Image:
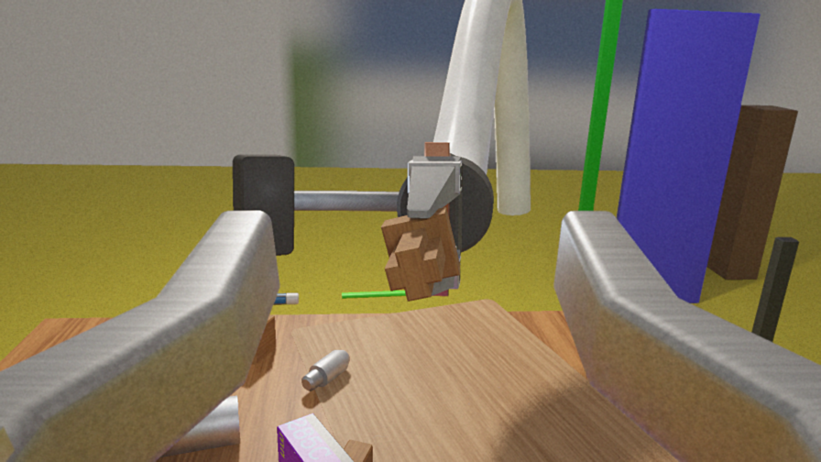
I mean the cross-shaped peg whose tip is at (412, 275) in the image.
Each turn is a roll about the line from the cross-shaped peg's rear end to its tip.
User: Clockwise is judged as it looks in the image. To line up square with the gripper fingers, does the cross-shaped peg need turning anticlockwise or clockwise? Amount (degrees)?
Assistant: 14° clockwise
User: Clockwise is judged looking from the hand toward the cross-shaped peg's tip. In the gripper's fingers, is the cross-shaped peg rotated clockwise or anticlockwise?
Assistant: clockwise
